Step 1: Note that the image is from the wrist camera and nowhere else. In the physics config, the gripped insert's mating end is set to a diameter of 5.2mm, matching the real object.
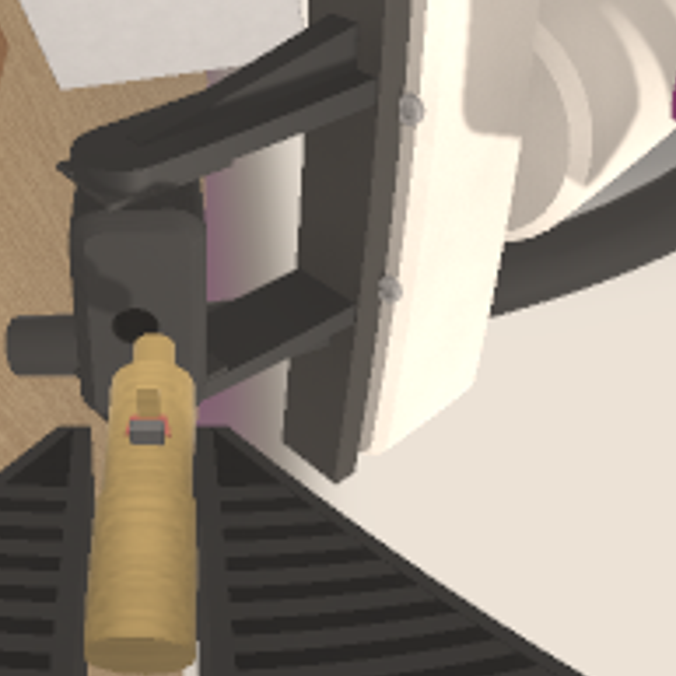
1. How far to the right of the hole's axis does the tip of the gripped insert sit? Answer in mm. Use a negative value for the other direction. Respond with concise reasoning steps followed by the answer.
Leading end at (154, 346), hole at (135, 326)
Gap along the axis ≈ 5.7 mm
Pushed straight in, it lands at (154, 318)
Its miss has a component of 19.1 px right
Scale that way ≈ 7.86 px/mm
Offset = 19.1 / 7.86 = 2.4 mm
Answer: 2.4
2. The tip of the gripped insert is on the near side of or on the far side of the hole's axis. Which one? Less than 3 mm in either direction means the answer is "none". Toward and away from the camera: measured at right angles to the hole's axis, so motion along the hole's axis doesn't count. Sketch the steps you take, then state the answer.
Leading end at (154, 346), hole at (135, 326)
Gap along the axis ≈ 5.7 mm
Pushed straight in, it lands at (154, 318)
Its miss has a component of 8.2 px to the near side
Scale that way ≈ 5.91 px/mm
Offset = 8.2 / 5.91 = 1.4 mm
Answer: none
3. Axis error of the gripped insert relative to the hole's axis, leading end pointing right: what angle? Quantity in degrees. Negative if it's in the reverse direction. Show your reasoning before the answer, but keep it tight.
Leading end at (154, 346)
30 mm back along its center line: (143, 560)
If it were straight, that would be at (157, 539)
The difference has a component of 14.2 px left
At about 10.35 px/mm, that's 14.2 / 10.35 = 1.4 mm
Its tail end leans asin(1.4 / 30) = 3° that way, so its leading end points right
Answer: 3
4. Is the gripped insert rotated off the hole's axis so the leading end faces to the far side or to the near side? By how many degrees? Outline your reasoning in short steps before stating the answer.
If it were straight, the gripped insert would be seen about 41° from end-on
It's seen about 49° from end-on
Its tail end leans 49 - 41 = 8° to the far side, so its leading end points to the near side
Answer: near side, 8°
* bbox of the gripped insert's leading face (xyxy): [133, 333, 175, 360]
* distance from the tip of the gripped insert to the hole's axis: 2.8 mm
